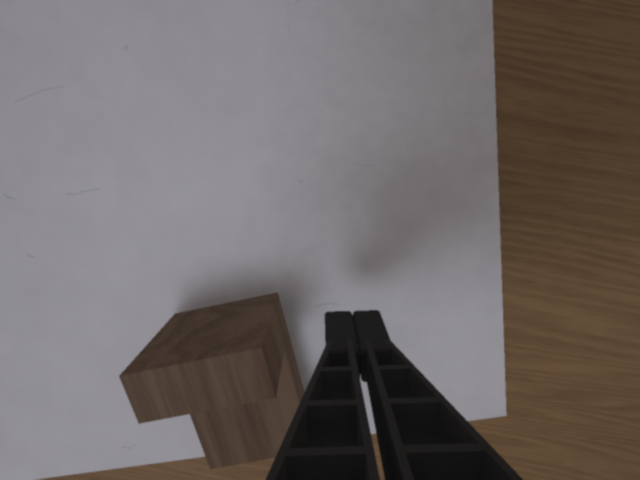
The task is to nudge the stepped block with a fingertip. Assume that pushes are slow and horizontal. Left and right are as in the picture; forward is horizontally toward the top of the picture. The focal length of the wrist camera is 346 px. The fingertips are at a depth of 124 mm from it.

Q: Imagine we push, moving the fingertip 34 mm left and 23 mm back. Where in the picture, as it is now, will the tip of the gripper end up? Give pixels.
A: (261, 378)

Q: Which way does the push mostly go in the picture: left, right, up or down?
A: left

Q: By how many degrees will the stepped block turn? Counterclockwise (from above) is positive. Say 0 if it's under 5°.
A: 0

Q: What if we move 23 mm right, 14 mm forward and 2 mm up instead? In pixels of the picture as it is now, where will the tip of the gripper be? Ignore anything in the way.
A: (420, 288)
